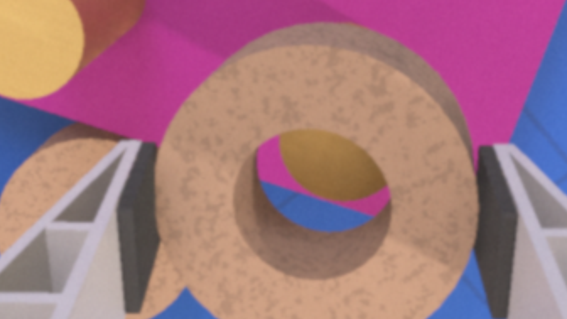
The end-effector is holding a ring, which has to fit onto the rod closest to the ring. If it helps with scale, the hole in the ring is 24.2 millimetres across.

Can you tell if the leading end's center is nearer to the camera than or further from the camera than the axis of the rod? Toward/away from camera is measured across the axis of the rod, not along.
Further
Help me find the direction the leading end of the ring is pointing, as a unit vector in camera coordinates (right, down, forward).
[0.16, -0.23, 0.96]
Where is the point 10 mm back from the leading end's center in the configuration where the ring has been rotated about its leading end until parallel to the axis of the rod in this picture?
(325, 185)
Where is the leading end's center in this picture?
(326, 165)
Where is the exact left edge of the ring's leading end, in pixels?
(186, 154)
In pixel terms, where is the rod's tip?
(343, 140)
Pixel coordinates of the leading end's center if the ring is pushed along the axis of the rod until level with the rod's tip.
(327, 155)
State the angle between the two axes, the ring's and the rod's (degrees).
6°
